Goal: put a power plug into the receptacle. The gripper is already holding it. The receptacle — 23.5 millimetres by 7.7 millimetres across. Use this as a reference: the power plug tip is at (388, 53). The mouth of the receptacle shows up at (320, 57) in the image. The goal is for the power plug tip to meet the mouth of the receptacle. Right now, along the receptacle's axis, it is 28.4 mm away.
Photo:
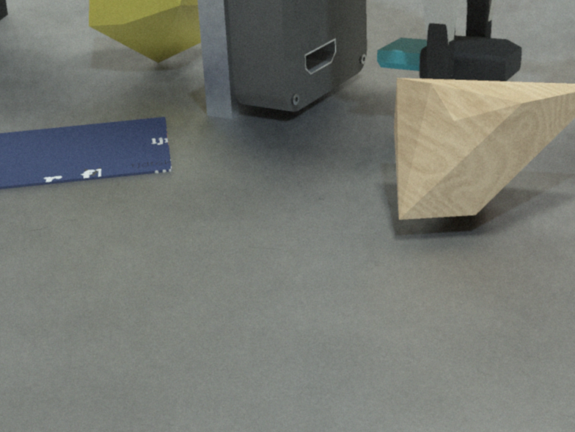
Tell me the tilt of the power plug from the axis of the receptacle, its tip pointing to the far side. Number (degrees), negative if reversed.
-3.1
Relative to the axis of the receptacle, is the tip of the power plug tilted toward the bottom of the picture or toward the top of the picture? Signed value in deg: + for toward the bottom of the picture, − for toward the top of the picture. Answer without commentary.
0.8
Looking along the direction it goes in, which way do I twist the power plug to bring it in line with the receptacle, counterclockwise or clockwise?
Twist it 3.5° counterclockwise.
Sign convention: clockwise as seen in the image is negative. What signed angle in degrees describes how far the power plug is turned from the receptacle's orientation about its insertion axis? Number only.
-3.5
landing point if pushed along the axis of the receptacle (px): (320, 46)
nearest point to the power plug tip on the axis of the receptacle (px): (388, 64)
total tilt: 3.2°
